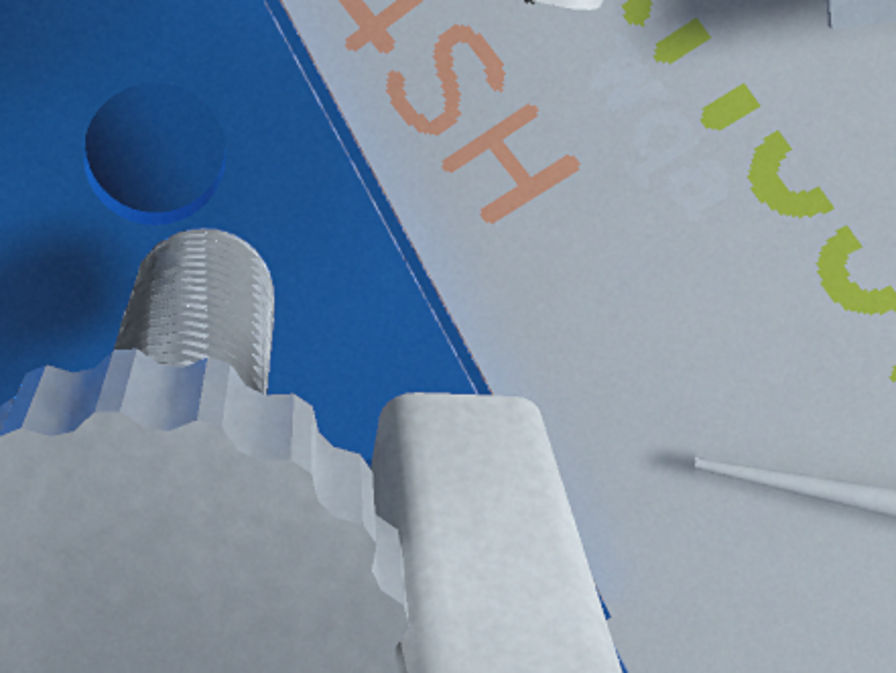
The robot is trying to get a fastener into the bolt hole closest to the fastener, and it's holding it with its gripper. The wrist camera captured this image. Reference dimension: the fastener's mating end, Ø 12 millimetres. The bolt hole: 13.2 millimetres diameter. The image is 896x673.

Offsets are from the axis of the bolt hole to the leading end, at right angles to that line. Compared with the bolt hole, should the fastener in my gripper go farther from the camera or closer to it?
It should go closer to the camera.
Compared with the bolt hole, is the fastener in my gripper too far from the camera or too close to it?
It's too far from the camera.
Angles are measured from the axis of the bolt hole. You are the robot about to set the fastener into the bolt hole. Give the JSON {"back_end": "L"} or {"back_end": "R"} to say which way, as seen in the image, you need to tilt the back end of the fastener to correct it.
{"back_end": "R"}
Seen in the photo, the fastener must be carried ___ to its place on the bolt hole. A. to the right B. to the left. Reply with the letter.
B
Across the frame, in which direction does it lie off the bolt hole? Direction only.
right
